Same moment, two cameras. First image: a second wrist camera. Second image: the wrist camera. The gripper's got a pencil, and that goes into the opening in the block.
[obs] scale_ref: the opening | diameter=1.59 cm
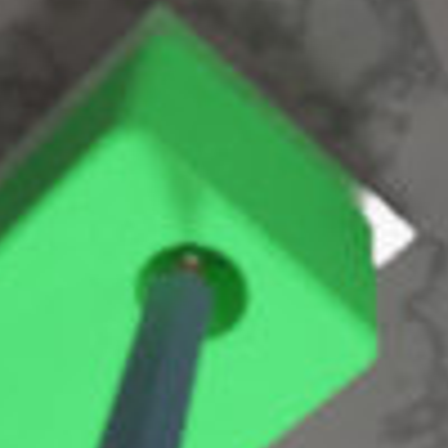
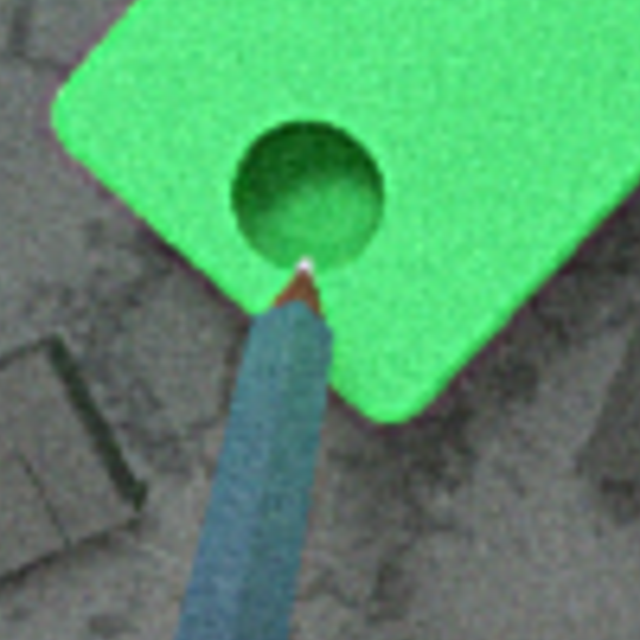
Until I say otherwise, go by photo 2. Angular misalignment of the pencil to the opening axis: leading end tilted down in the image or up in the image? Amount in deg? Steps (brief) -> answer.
Leading end at x=307, y=263
50 mm back along its center line: x=258, y=504
If it were straight, that would be at x=270, y=371
The difference has a component of 137.9 px down in the image
At about 12.33 px/mm, that's 137.9 / 12.33 = 11.2 mm
Its rear end leans asin(11.2 / 50) = 13° that way, so its leading end points up in the image
Final answer: 13° up

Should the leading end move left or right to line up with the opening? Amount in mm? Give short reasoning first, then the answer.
Leading end at x=307, y=263, opening at x=308, y=197
Gap along the axis ≈ 2.0 mm
Pushed straight in, it lands at x=308, y=260
Its miss has a component of 1.7 px left
Scale that way ≈ 9.76 px/mm
Offset = 1.7 / 9.76 = 0.2 mm
Final answer: 0.2 mm right

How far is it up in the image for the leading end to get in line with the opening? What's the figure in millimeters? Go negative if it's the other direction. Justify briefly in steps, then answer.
Leading end at x=307, y=263, opening at x=308, y=197
Gap along the axis ≈ 2.0 mm
Pushed straight in, it lands at x=308, y=260
Its miss has a component of 63.0 px down in the image
Scale that way ≈ 9.77 px/mm
Offset = 63.0 / 9.77 = 6.4 mm
Final answer: 6.4

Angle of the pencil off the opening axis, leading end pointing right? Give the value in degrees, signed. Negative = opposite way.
2

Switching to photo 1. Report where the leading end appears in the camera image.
x=190, y=259

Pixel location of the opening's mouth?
x=191, y=293

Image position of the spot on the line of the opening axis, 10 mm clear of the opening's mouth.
x=183, y=331

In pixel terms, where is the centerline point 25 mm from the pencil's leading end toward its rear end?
x=175, y=317

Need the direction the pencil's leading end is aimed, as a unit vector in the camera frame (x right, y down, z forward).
[0.05, -0.43, 0.90]

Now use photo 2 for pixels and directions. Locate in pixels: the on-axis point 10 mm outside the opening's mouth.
x=302, y=211

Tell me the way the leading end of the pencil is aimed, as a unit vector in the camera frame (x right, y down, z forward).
[0.00, -0.51, 0.86]

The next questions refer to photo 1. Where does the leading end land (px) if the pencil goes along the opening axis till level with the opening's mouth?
x=192, y=252
